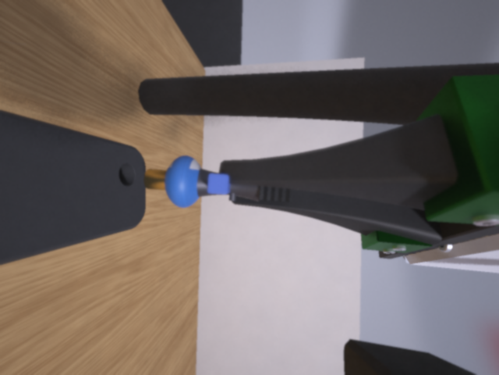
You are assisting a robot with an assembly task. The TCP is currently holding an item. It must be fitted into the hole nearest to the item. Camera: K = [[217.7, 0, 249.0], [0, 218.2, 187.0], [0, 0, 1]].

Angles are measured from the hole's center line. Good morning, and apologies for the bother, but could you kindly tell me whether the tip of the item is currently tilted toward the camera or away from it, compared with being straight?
Toward
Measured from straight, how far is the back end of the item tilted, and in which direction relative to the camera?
10°, away from the camera
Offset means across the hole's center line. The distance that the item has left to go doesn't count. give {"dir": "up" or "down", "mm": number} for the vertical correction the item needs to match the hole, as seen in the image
{"dir": "up", "mm": 1.5}
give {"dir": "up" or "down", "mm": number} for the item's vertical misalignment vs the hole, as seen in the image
{"dir": "down", "mm": 1.5}
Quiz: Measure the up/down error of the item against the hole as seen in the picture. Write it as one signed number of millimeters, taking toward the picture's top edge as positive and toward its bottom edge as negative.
-1.5 mm
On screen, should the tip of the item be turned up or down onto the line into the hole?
down
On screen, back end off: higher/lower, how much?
Lower, 5°
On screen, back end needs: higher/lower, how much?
Higher, 5°
